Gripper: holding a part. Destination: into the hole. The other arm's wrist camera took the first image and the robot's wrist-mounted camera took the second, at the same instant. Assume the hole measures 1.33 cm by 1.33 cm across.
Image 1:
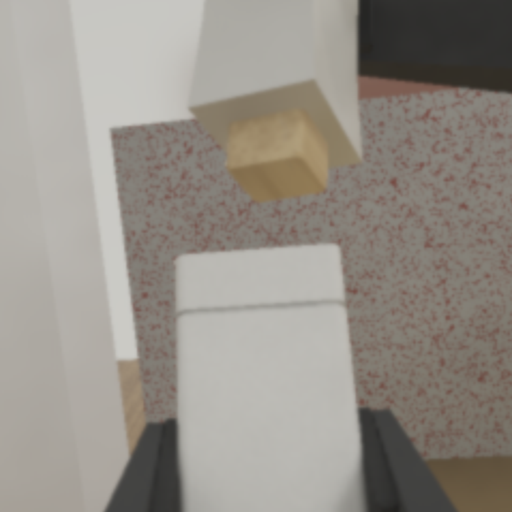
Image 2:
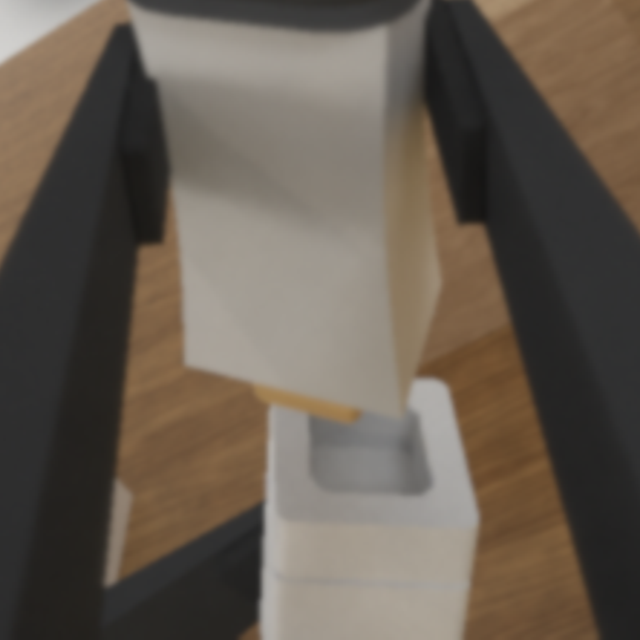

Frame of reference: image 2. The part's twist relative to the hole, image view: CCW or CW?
CW

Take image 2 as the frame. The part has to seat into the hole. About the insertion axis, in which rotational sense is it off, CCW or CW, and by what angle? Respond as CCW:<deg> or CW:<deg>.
CW:20.8

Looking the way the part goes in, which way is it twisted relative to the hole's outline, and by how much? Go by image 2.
Clockwise, 20.8°

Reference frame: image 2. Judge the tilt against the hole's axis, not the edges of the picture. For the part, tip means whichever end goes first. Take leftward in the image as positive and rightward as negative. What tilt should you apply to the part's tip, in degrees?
5.9°

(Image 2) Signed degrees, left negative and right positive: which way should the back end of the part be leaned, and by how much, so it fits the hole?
+5.9°

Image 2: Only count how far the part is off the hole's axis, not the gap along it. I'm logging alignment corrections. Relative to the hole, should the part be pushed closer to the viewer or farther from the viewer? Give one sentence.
It should be pushed farther from the viewer.

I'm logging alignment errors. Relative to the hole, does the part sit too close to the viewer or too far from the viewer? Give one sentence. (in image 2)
It sits too close to the viewer.

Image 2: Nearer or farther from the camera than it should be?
nearer

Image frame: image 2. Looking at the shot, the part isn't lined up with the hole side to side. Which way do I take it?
Right

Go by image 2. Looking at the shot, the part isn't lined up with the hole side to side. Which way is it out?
Left

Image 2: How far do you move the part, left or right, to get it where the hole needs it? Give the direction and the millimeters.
5.8 mm right

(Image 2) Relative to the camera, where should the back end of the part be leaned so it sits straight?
Away from the camera

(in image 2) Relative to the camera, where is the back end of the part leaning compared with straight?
Toward the camera

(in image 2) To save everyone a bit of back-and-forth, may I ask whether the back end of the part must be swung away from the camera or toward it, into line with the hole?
Away

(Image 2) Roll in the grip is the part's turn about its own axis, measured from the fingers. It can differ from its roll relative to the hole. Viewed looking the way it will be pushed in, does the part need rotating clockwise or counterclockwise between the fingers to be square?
counterclockwise
